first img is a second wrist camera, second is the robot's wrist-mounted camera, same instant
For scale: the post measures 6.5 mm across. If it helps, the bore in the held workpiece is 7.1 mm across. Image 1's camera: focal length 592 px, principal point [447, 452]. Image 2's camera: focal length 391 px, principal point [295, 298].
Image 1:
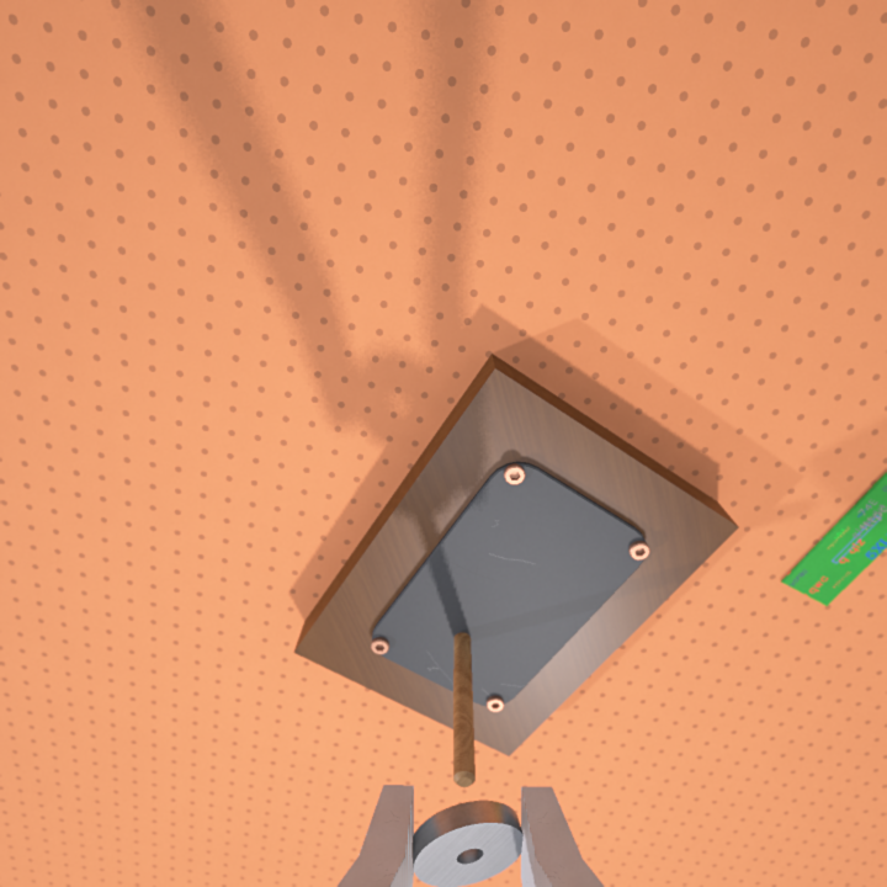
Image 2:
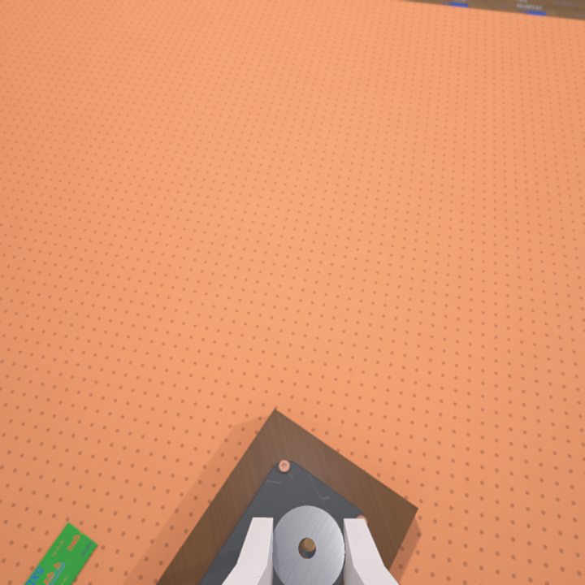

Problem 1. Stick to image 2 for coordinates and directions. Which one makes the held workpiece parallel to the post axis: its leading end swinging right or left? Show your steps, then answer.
Leading end at [309, 547]
10 mm back along its center line: [304, 548]
If it were straight, that would be at [310, 551]
The difference has a component of 5.5 px left
At about 2.65 px/mm, that's 5.5 / 2.65 = 2.1 mm
Its back end leans asin(2.1 / 10) = 12° that way, so its leading end points right
=> left
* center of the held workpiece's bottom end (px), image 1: [465, 832]
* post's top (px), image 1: [464, 782]
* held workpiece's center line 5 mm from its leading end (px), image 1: [469, 853]
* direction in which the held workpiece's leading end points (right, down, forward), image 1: [-0.20, -0.49, 0.85]
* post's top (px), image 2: [309, 543]
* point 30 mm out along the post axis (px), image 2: [310, 554]
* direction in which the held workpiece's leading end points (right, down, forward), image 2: [0.22, 0.51, 0.83]
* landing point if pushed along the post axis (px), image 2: [309, 542]
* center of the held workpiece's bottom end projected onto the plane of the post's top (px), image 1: [464, 782]
